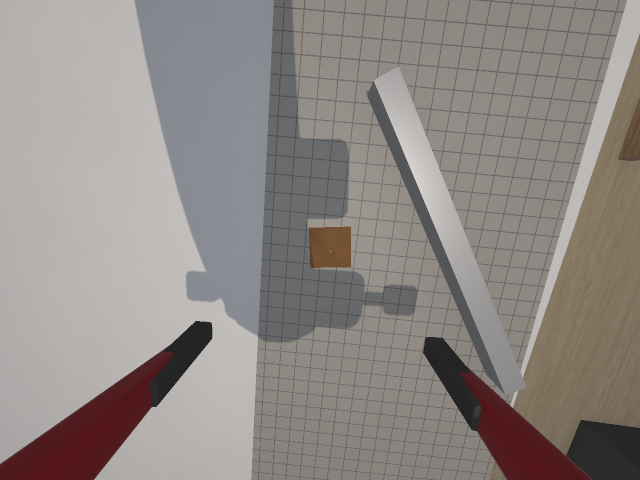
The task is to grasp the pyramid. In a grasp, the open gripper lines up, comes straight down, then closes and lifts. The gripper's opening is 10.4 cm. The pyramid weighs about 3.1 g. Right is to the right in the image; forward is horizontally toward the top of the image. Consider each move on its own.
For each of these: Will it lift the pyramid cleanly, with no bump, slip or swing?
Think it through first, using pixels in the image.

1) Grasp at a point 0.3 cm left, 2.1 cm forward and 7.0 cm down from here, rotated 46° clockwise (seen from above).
Open fingertips: (272, 208) and (359, 306)
Their height above the table: 0.4 cm
Way in: clear.
The fingers overlap it by 0.4 cm from their tips.
They meet a corner or a slope.
That's too steep for friction to hold.
Answer: No

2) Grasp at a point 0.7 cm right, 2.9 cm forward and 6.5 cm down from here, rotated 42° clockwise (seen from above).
Open fingertips: (280, 199) and (376, 297)
Their height above the table: 1.0 cm
Way in: clear.
The fingers overlap it by 0.4 cm from their tips.
They meet a corner or a slope.
That's too steep for friction to hold.
Answer: No
